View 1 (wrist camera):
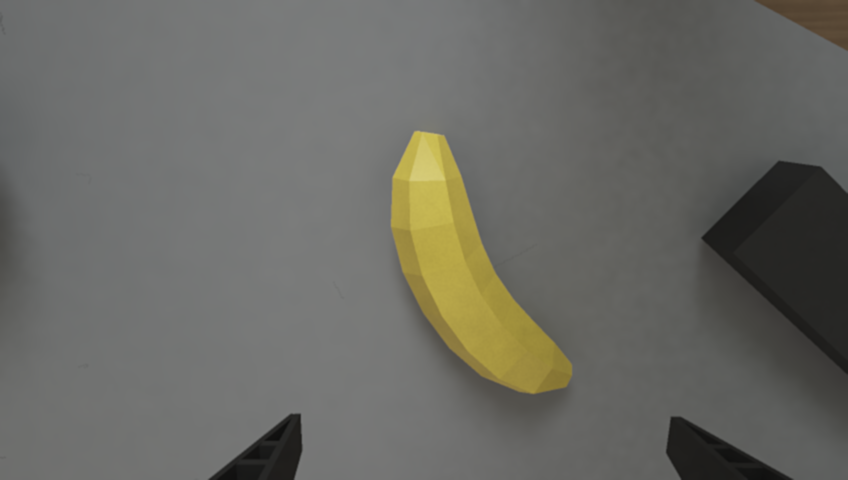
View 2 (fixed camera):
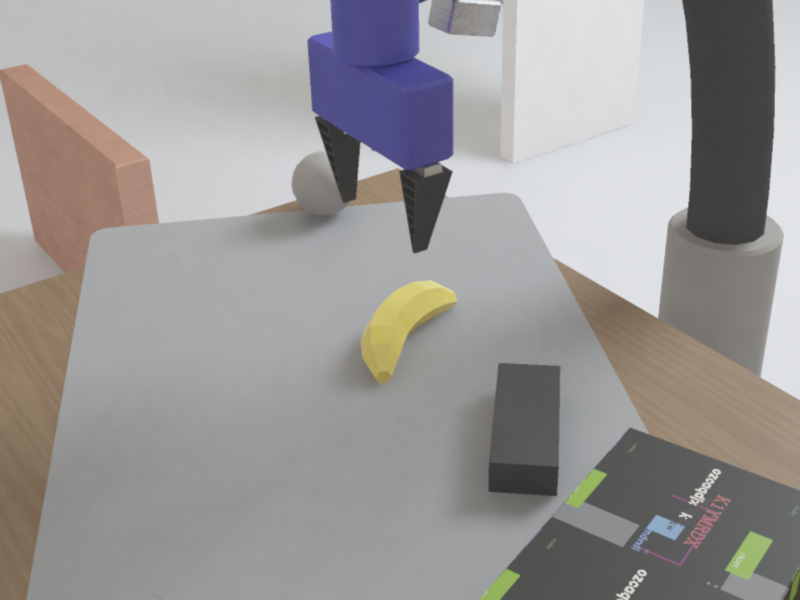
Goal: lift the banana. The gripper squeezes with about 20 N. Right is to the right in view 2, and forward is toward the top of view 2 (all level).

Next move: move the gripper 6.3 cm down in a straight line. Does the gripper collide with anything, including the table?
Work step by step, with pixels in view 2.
Path of the gripper's tip: [383, 224] to [386, 303]
Height above the table: 9.2 cm to 2.9 cm
Nothing is in the way.
Answer: No.
